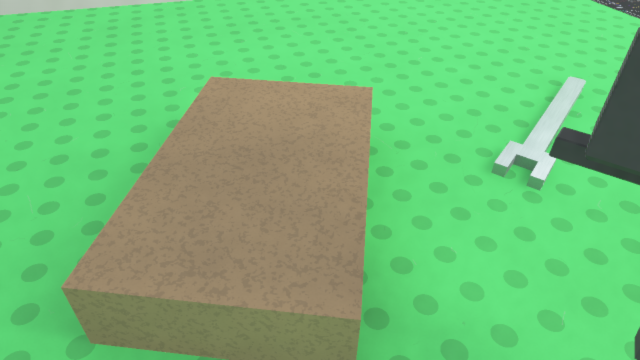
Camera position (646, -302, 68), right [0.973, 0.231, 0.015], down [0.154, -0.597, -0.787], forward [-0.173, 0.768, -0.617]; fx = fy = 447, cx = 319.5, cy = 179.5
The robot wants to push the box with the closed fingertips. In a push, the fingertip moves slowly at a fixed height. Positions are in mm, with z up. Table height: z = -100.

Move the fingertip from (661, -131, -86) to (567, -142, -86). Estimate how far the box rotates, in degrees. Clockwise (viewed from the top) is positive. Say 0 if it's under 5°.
18
